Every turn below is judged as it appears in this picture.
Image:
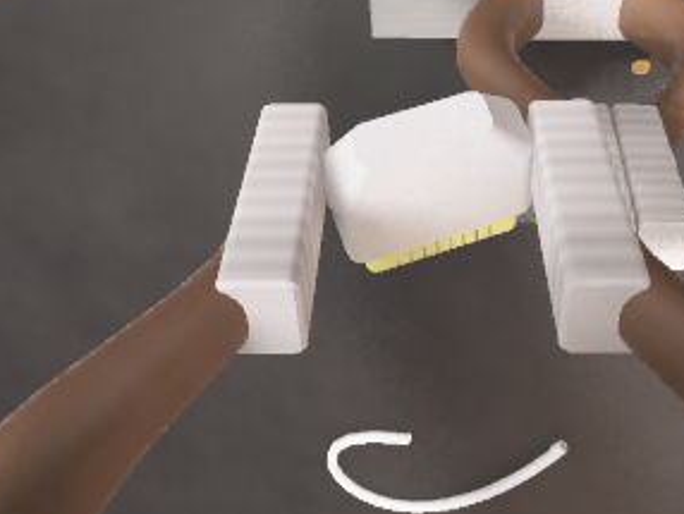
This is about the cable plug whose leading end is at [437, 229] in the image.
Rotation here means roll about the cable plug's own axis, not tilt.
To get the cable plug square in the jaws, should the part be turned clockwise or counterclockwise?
clockwise
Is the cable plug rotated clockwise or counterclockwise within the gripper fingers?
counterclockwise
